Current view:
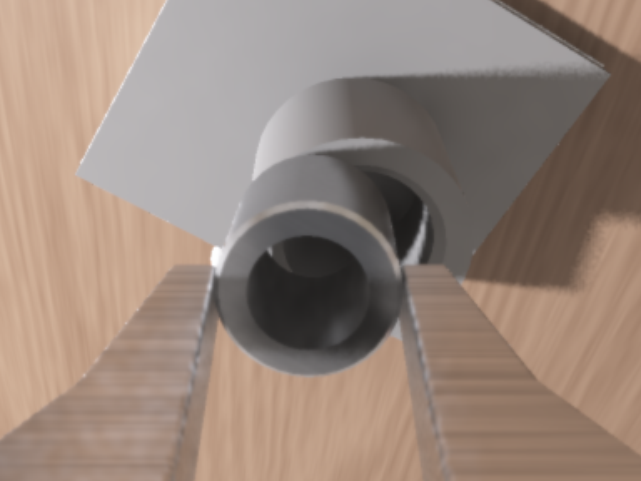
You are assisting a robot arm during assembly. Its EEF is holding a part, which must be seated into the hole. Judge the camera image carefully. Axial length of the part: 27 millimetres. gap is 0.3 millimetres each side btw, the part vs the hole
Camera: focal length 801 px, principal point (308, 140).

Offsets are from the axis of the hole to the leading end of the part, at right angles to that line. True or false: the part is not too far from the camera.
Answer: True
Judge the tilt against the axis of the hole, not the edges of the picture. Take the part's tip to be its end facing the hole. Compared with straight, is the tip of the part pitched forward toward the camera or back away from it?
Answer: The tip is pitched back away from the camera.
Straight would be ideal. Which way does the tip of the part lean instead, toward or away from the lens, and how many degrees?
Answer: Away from the lens, 8.6°
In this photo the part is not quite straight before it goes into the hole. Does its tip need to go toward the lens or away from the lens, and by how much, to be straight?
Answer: Toward the lens, 8.6°
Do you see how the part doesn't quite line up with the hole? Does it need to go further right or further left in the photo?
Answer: It needs to go further right.
